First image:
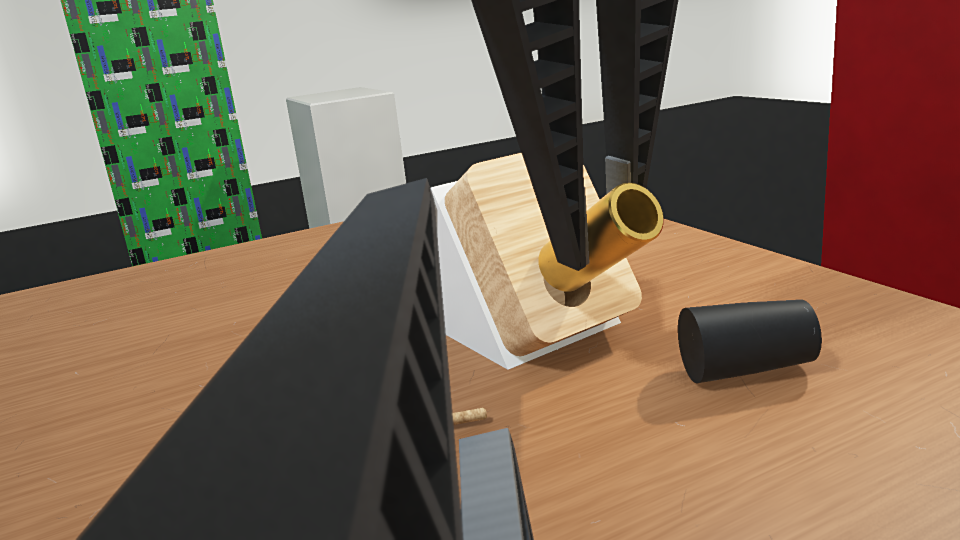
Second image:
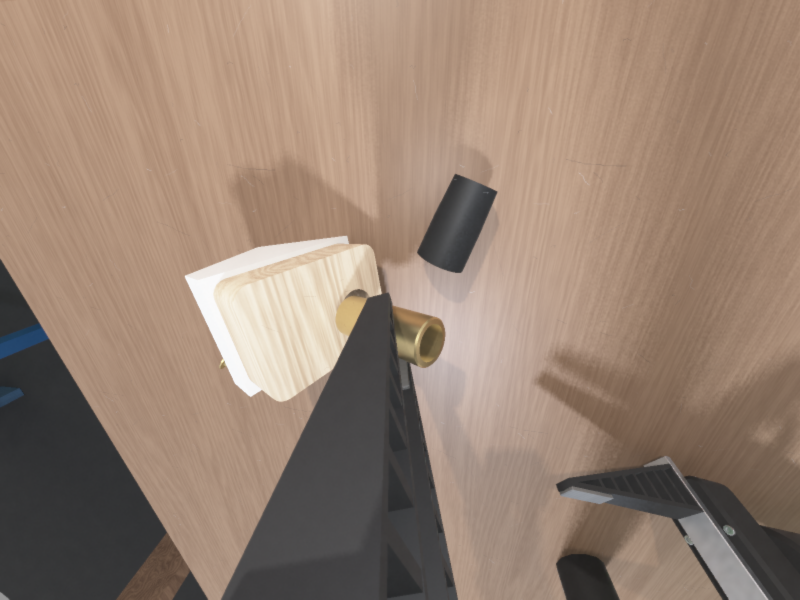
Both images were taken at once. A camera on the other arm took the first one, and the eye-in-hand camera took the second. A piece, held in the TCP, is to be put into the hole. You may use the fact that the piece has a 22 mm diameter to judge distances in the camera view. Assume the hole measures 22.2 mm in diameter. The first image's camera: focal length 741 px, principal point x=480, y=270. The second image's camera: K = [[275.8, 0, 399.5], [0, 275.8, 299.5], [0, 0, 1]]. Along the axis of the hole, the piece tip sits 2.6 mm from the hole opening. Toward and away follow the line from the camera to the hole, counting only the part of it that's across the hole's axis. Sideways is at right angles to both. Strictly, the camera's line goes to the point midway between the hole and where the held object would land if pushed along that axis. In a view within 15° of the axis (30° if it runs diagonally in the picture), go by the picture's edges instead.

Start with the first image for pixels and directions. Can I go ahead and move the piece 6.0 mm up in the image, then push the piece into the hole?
Not yet. That move goes the wrong way. Swing the piece's tail end 2° down in the image, pivoting on its tip. Shift the piece 6.0 mm down in the image. Then guide it straight in.
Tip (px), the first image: x=563, y=265
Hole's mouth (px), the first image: x=567, y=280
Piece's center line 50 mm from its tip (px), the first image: x=633, y=214
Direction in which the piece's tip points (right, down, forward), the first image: [-0.38, 0.35, 0.86]
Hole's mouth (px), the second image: x=357, y=308
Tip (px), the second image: x=352, y=315
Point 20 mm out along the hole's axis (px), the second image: x=382, y=315
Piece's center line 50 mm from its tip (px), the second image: x=427, y=341
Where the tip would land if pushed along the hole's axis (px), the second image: x=349, y=314
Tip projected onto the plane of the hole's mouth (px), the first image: x=559, y=267
